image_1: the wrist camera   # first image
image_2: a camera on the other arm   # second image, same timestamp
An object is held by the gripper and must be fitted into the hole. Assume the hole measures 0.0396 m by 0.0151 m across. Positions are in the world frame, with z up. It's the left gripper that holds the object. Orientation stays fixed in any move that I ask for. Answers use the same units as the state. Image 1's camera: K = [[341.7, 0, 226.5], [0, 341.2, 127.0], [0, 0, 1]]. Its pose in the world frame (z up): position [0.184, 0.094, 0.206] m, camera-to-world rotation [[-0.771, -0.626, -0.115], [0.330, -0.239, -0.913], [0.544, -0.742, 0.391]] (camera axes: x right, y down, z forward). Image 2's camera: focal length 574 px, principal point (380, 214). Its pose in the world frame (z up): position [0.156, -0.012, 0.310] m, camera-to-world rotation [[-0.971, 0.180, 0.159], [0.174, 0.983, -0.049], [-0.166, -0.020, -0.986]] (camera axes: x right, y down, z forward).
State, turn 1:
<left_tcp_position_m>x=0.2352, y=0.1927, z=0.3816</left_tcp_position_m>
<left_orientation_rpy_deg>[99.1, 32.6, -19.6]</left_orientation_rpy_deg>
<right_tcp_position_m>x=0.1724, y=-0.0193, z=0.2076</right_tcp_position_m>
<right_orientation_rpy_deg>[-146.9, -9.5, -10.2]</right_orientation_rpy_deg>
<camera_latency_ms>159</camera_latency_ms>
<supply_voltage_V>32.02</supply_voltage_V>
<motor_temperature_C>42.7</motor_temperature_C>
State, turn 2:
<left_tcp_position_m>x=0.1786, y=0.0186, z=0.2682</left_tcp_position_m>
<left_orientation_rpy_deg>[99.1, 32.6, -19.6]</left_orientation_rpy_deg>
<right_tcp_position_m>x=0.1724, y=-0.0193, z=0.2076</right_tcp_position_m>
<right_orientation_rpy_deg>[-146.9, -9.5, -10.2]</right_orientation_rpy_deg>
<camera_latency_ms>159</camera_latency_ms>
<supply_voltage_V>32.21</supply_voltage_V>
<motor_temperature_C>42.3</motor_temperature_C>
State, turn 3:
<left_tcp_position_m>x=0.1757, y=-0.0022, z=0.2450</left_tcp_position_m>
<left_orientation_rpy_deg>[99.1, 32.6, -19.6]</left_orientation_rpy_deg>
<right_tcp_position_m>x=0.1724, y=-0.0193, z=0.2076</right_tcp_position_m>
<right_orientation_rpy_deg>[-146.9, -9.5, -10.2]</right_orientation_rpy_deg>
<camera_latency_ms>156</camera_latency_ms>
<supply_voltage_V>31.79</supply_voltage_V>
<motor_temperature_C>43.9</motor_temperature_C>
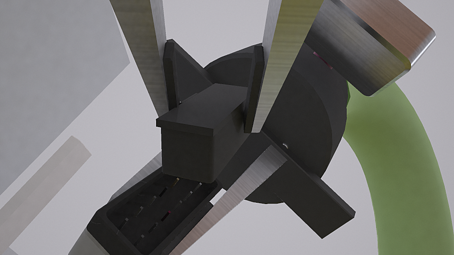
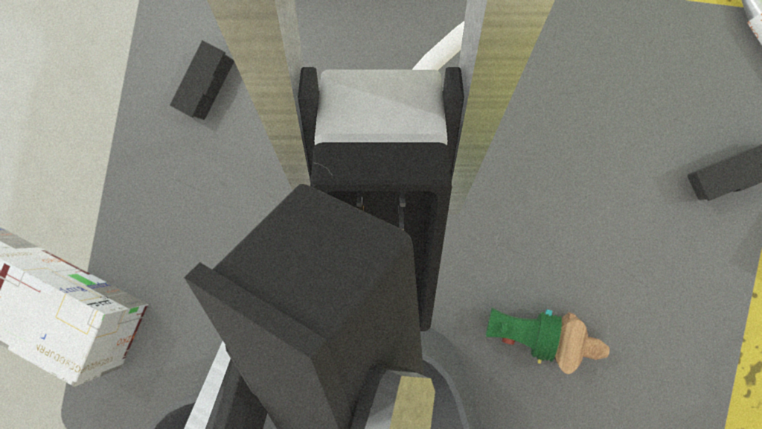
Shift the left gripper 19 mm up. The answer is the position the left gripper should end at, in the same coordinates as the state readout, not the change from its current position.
x=0.1757, y=-0.0022, z=0.2640
